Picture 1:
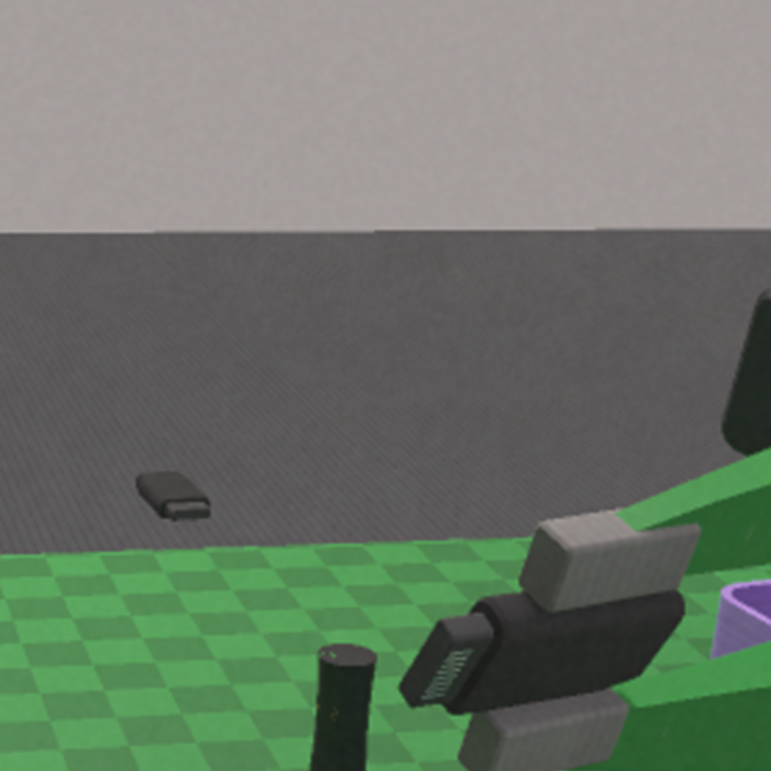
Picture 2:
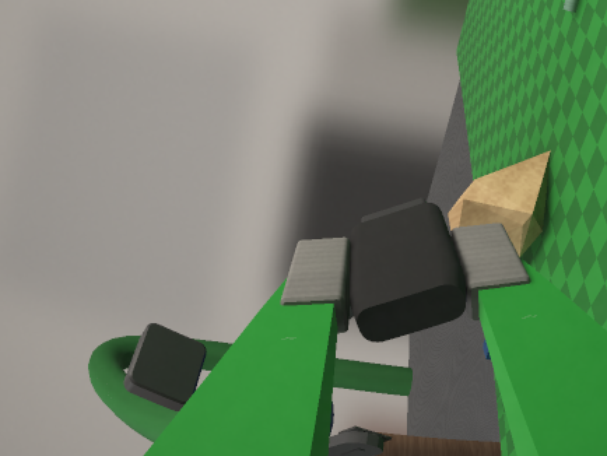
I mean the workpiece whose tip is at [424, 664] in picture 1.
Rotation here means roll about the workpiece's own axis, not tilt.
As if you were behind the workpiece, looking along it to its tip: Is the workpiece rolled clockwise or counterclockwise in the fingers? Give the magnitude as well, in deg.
13° counterclockwise
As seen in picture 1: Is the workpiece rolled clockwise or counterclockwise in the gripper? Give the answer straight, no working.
clockwise
